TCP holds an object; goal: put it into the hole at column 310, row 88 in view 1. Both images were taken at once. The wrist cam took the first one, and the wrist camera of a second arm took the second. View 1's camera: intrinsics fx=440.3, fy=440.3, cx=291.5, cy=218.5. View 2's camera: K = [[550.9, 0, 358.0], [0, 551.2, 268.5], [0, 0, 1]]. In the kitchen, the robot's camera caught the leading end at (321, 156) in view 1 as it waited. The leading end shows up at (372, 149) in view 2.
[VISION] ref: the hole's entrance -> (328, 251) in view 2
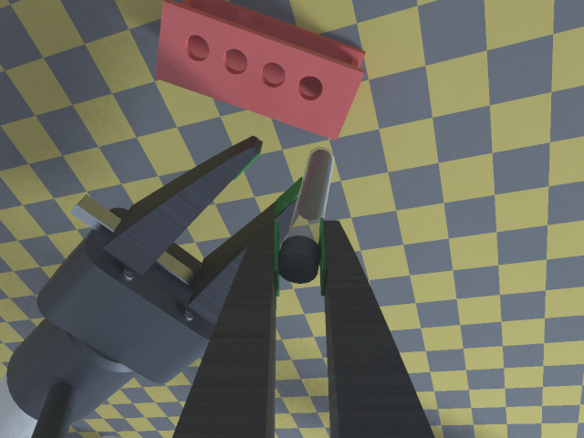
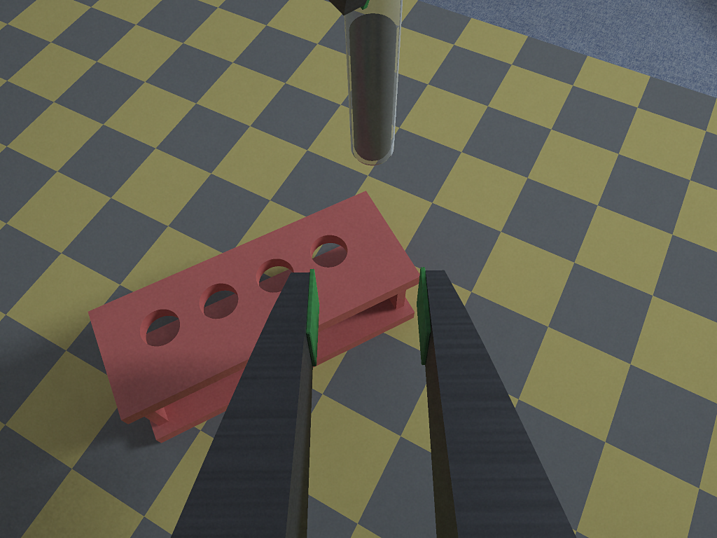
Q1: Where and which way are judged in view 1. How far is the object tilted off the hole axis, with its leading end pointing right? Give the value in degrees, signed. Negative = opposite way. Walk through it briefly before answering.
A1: Leading end at (321, 156)
50 mm back along its center line: (301, 249)
If it were straight, that would be at (305, 246)
The difference has a component of 3.8 px left
At about 3.59 px/mm, that's 3.8 / 3.59 = 1.1 mm
Its rear end leans asin(1.1 / 50) = 1° that way, so its leading end points right
Final answer: +1
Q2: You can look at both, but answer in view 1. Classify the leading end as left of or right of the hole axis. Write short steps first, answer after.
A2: Leading end at (321, 156), hole at (310, 88)
Gap along the axis ≈ 44.0 mm
Pushed straight in, it lands at (330, 108)
Its miss has a component of 24.1 px right
Scale that way ≈ 2.27 px/mm
Offset = 24.1 / 2.27 = 10.6 mm
Final answer: Right
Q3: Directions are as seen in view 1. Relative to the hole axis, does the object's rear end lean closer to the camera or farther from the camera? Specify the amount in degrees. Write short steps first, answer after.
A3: If it were straight, the object would be seen about 30° from end-on
It's seen about 32° from end-on
Its rear end leans 32 - 30 = 2° farther from the camera, so its leading end points closer to the camera
Final answer: 2° farther
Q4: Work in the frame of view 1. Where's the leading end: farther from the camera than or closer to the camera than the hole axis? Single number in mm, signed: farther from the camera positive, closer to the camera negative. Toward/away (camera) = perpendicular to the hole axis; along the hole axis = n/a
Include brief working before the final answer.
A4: View 1: leading end at (321, 156), hole at (310, 88)
View 2: leading end at (372, 149), hole at (328, 251)
Let g be the gap along the axis, d the offset away from view 1's camera, and s the offset to the right in view 1
s ≈ 10.6 mm
In view 1 it looks 21.9 mm out along the axis: 0.37 g + 0.93 d - 0.07 s = 21.9
In view 2 it looks 20.8 mm out along the axis: 0.5 g - 0.78 d + 0.38 s = 20.8
Solving: g = 44.1 mm, d = 6.8 mm
Final answer: +6.8
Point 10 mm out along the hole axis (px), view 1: (307, 97)
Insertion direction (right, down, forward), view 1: [0.14, -0.61, 0.78]
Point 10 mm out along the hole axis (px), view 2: (326, 232)
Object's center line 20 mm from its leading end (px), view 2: (372, 82)
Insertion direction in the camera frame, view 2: [0.02, 0.47, 0.88]
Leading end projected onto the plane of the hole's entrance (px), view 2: (371, 249)
